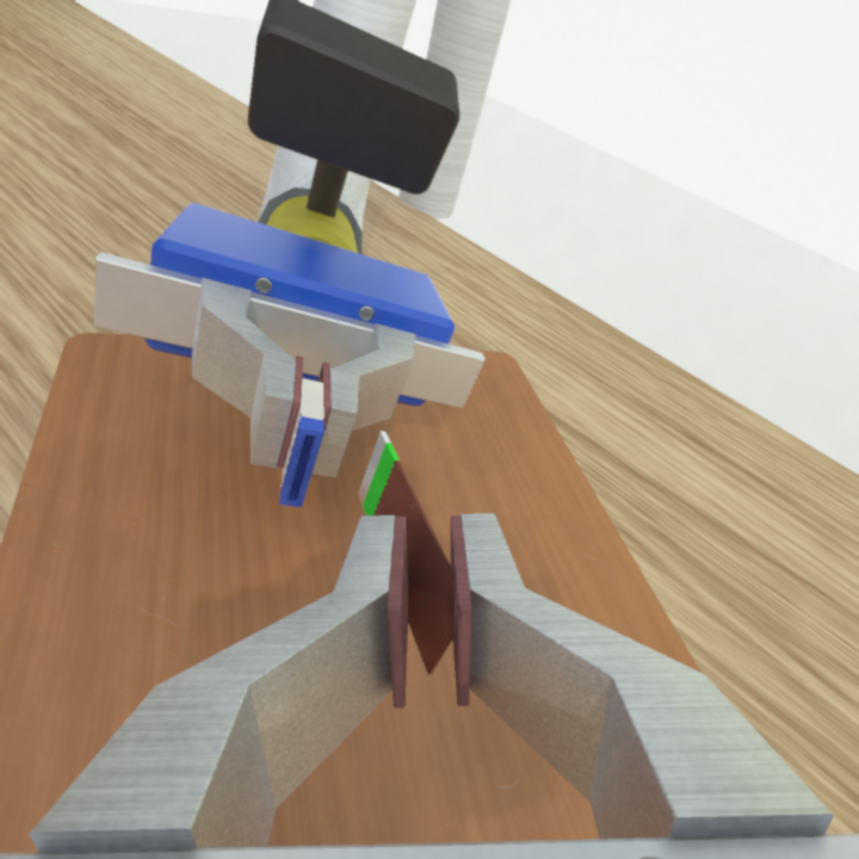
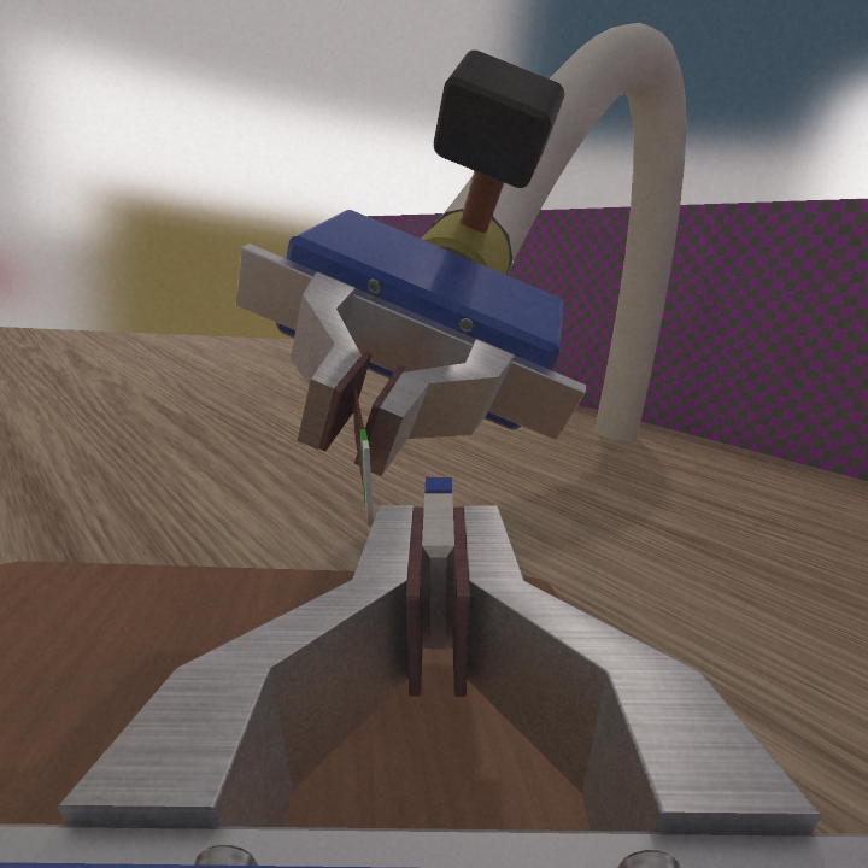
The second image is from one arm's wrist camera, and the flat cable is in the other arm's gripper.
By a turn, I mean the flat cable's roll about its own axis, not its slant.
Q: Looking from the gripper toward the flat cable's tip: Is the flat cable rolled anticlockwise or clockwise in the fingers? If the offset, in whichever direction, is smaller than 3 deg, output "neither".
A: Clockwise
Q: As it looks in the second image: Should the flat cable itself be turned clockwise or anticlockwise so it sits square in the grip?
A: Clockwise
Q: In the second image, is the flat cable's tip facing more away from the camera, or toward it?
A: Toward
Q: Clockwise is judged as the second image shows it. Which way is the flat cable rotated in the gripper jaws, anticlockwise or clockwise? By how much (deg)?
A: Anticlockwise, 22 deg
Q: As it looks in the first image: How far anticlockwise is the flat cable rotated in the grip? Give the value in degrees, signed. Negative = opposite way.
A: -22
